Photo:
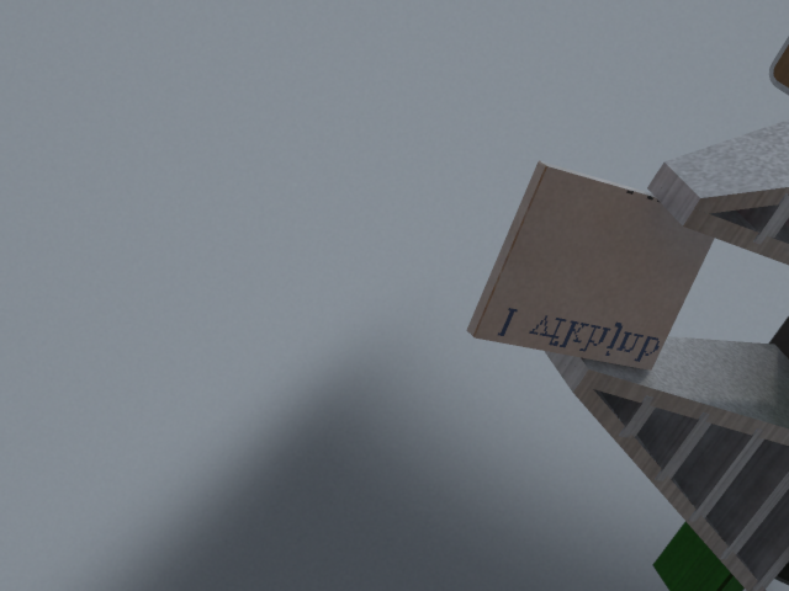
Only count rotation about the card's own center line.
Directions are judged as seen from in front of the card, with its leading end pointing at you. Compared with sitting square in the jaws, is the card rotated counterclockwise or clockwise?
Counterclockwise

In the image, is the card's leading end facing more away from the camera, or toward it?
Toward
